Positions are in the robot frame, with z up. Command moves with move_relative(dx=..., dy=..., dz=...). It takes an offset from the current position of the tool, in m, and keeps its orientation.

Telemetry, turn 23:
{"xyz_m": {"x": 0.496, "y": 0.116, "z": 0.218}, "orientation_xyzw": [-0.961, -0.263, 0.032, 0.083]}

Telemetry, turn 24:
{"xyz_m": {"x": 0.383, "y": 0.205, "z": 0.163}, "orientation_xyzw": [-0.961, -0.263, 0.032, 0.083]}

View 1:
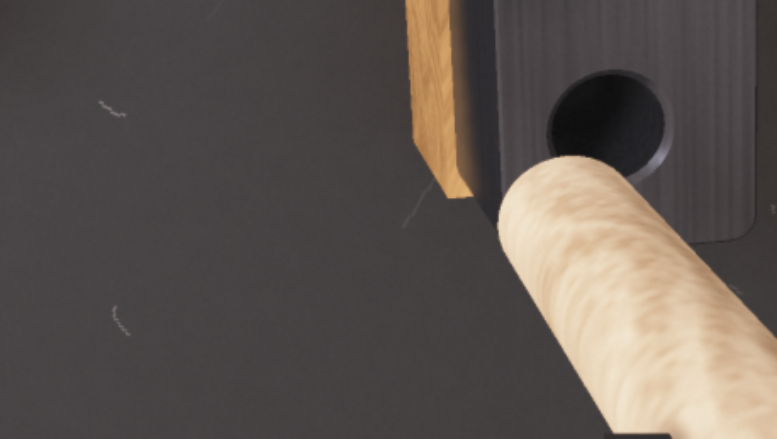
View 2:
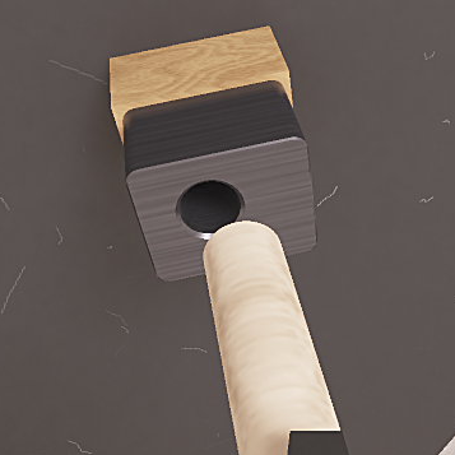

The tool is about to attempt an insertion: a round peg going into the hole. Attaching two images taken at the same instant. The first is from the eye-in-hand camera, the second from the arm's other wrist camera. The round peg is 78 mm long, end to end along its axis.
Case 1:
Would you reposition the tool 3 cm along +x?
move_relative(dx=0.030, dy=0.000, dz=0.000)
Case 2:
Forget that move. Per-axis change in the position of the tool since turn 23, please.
{"x": -0.113, "y": 0.089, "z": -0.055}
